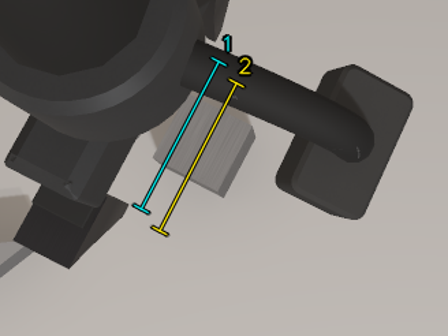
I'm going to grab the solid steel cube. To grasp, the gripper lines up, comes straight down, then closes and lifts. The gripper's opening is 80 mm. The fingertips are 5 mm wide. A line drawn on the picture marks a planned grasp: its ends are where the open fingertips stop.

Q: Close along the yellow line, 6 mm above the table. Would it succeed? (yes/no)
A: yes
